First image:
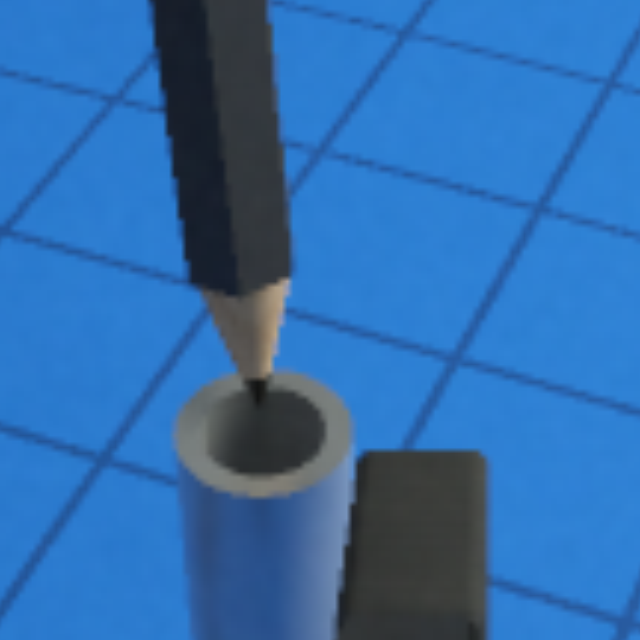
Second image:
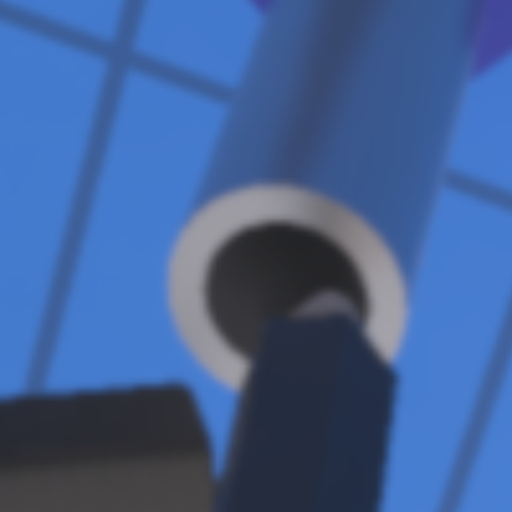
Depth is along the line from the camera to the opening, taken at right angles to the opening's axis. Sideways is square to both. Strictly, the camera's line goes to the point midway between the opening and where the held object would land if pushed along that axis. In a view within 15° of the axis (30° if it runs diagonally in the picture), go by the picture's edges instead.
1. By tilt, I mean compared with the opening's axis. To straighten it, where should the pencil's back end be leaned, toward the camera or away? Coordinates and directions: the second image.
It should be leaned away from the camera.
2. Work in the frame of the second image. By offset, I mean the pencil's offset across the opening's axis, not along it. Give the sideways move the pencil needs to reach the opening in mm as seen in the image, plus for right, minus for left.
-2 mm
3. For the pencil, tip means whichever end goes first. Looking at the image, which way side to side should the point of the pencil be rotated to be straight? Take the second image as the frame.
Right
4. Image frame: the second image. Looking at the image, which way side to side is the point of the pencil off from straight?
Left
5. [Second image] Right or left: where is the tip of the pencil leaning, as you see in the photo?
left
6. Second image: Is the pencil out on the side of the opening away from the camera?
No
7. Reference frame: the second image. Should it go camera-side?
No.
